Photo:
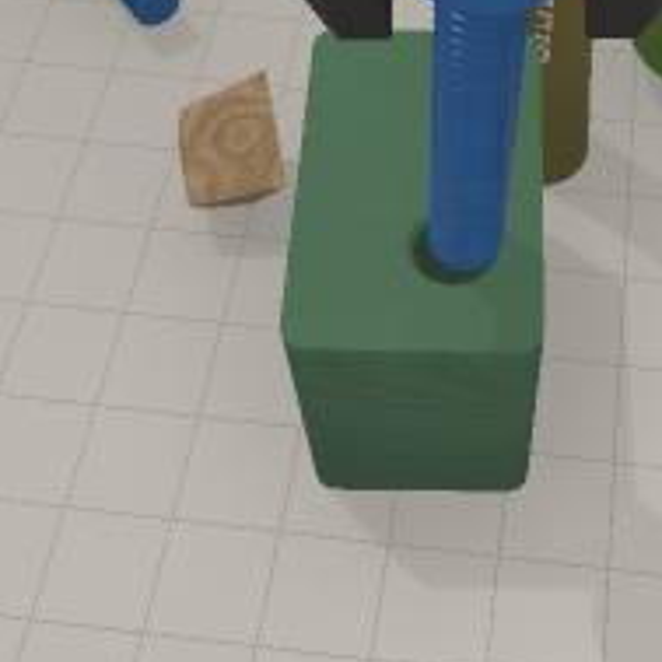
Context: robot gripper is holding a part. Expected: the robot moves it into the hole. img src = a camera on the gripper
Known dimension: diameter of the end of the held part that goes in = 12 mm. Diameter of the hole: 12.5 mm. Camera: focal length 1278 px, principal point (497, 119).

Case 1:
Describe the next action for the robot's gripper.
Move the part 2 mm left and 1 mm toward the camera. Then push it straight in.

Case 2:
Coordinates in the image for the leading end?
(466, 239)

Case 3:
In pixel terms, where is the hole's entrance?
(453, 245)

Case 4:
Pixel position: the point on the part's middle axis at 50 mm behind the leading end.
(479, 37)

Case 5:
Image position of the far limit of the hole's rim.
(453, 211)

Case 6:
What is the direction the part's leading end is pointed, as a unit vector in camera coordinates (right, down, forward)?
[-0.05, 0.59, 0.81]

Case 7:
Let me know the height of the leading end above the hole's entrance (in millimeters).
1 mm

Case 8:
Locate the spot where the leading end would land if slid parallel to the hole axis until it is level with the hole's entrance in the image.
(466, 242)

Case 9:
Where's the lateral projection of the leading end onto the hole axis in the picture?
(453, 242)

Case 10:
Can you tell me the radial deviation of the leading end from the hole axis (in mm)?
2 mm
